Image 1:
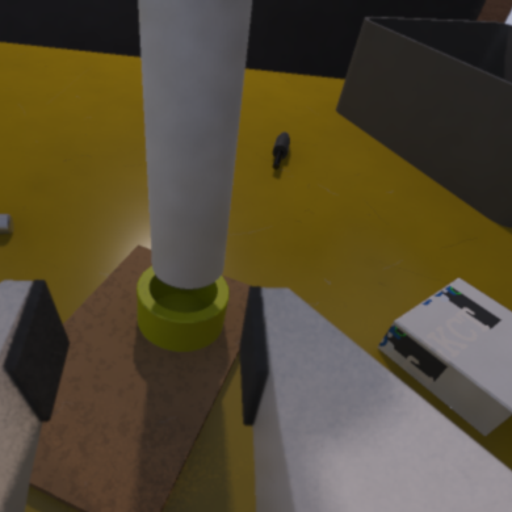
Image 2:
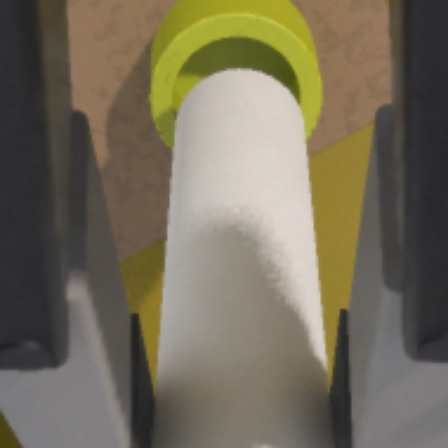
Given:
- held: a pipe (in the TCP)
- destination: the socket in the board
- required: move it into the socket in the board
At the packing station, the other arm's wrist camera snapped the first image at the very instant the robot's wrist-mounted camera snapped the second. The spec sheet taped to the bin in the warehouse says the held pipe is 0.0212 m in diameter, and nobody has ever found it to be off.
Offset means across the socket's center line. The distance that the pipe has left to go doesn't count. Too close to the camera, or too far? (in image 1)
Too close.

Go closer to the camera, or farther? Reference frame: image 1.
Farther.

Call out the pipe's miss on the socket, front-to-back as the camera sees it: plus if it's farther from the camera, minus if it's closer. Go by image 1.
-1 mm

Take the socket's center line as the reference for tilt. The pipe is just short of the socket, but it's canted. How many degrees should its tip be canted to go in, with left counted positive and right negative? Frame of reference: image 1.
+3.2°

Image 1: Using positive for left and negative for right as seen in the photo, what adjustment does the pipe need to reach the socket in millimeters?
+1 mm
